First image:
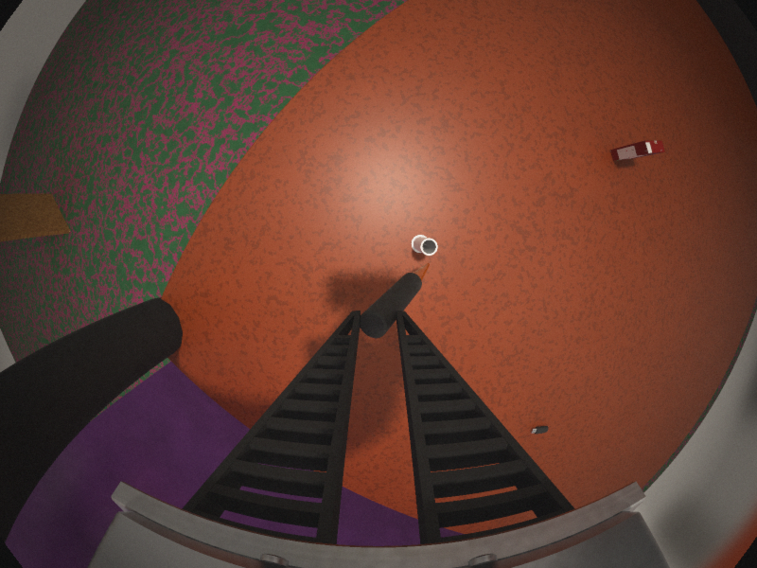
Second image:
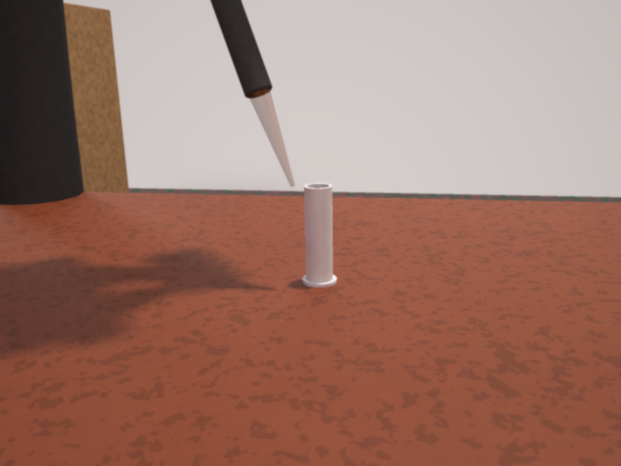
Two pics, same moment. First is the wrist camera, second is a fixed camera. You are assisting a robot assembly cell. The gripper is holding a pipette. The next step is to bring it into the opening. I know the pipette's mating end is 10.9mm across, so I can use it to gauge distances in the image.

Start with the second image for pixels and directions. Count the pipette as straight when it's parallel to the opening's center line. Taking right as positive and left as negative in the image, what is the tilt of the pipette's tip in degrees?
19°
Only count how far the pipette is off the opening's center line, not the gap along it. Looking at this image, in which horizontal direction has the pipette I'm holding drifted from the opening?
To the left.
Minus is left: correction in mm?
12.7 mm
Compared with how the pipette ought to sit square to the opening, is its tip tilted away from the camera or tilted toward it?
Toward it
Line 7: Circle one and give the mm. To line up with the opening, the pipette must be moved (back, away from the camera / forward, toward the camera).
Back, away from the camera, 6.6 mm
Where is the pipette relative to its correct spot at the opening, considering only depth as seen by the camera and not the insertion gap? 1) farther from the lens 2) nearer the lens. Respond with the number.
2
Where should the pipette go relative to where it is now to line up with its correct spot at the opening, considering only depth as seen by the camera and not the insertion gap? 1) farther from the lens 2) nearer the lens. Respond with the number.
1
